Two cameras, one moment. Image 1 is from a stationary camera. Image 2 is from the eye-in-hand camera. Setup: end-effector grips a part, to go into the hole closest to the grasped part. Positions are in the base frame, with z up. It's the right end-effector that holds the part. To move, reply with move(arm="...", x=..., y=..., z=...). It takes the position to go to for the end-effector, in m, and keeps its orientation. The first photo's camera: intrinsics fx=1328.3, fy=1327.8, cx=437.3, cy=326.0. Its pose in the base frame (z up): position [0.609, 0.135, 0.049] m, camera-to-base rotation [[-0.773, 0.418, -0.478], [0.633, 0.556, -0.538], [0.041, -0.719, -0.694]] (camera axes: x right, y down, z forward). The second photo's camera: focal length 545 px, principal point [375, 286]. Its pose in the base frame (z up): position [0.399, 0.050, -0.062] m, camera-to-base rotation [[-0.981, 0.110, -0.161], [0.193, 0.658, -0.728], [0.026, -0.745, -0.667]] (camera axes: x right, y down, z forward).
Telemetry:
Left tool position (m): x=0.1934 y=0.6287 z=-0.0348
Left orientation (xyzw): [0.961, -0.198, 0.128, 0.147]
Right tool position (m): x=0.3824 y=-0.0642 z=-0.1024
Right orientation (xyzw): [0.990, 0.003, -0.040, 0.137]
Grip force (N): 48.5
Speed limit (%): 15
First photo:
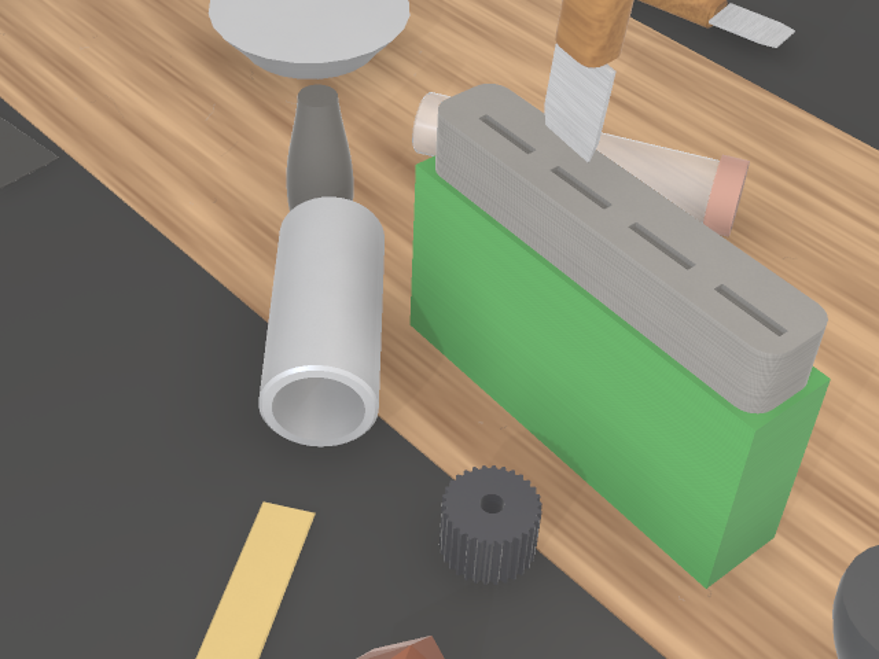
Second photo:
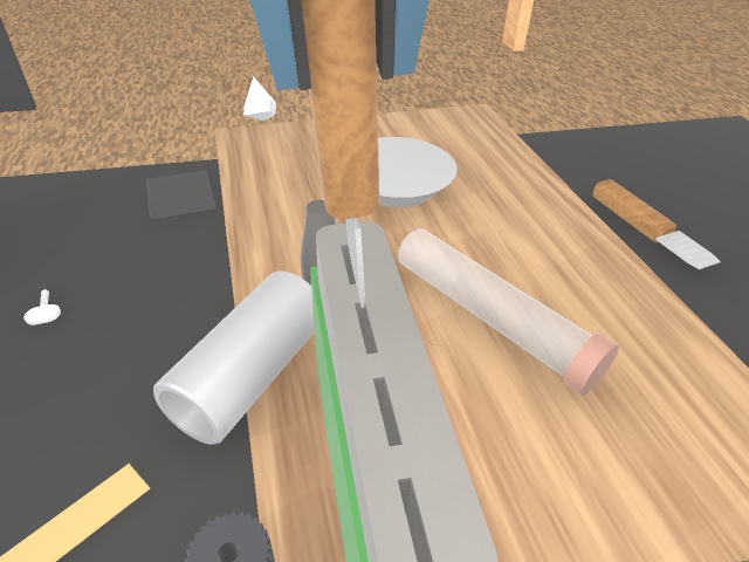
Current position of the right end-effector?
x=0.3824 y=-0.0642 z=-0.1024
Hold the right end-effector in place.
move(arm="right", x=0.3824, y=-0.0642, z=-0.1024)
